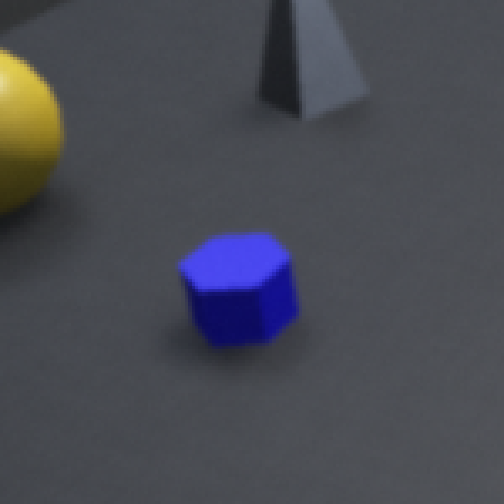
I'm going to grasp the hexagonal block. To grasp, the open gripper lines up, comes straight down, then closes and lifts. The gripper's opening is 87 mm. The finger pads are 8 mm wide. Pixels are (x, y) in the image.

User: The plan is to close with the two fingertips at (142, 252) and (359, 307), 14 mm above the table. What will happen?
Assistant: It's held firmly, and lifts cleanly.
